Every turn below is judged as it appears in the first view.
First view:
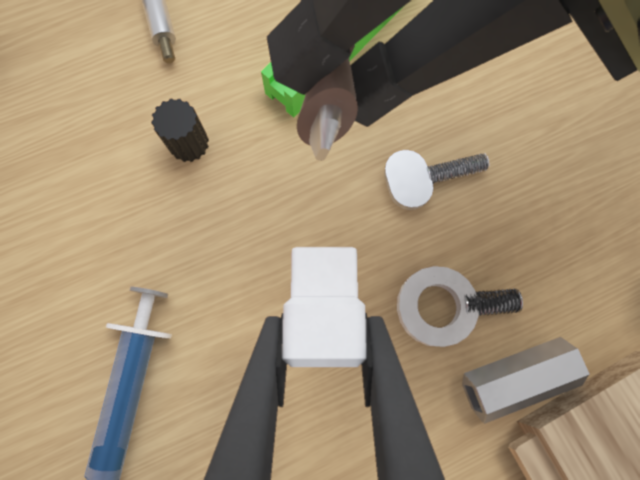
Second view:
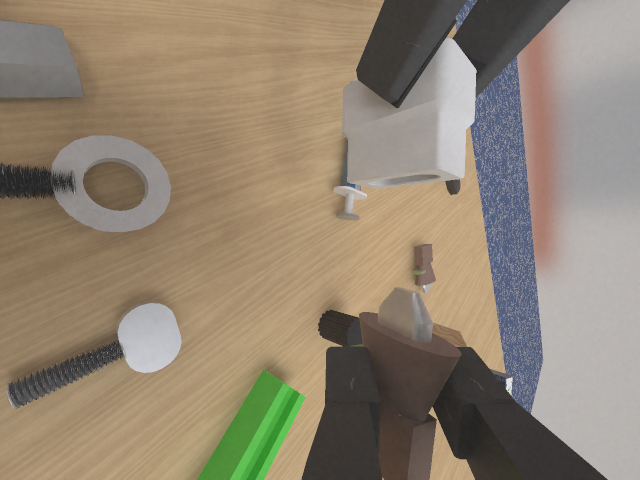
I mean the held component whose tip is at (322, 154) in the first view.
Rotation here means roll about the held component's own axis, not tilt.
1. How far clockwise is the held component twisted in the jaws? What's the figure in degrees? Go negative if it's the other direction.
-31
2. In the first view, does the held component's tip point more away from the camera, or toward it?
Toward
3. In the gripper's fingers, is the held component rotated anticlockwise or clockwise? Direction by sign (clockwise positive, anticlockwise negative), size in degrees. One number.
-31
